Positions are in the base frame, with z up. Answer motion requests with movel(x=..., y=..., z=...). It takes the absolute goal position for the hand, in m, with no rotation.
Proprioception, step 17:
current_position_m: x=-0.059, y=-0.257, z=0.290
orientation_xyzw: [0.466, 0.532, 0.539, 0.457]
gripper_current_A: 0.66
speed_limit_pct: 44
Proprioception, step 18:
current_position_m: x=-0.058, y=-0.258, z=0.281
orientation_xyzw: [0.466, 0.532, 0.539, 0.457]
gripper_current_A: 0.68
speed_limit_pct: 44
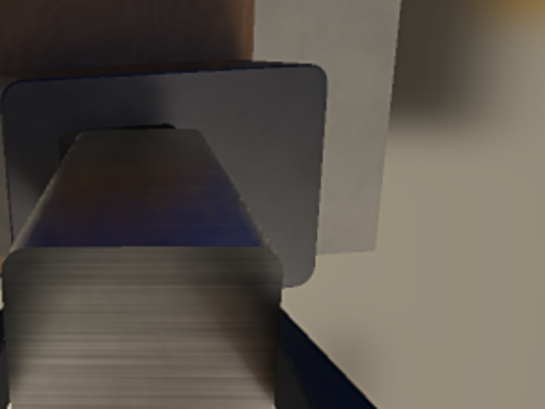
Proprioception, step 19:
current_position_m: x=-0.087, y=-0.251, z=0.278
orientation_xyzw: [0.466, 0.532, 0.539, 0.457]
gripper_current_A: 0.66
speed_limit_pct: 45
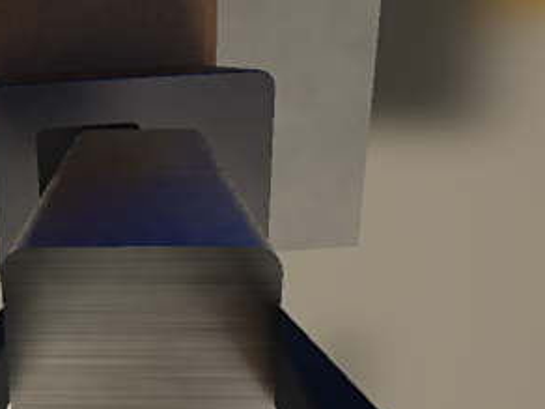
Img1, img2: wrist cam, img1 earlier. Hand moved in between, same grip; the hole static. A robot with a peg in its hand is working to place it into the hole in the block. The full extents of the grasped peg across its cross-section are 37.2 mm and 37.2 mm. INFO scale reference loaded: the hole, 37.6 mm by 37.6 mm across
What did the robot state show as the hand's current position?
x=-0.087, y=-0.251, z=0.278

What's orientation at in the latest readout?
[0.466, 0.532, 0.539, 0.457]

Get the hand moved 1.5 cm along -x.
movel(x=-0.102, y=-0.251, z=0.278)
